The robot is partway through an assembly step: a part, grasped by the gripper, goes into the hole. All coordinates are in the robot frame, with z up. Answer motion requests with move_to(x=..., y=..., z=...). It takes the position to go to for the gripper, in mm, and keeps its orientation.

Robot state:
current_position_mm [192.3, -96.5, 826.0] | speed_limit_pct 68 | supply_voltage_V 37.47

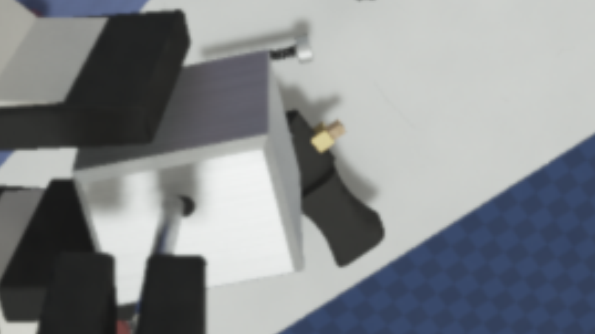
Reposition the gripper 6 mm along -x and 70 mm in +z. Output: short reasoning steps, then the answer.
Now at [192.3, -96.5, 826.0]
Move by [-6.0, 0.0, 70.0]
x: 192.3 - 6.0 = 186.3
y: -96.5 + 0.0 = -96.5
z: 826.0 + 70.0 = 896.0
=> move_to(x=186.3, y=-96.5, z=896.0)
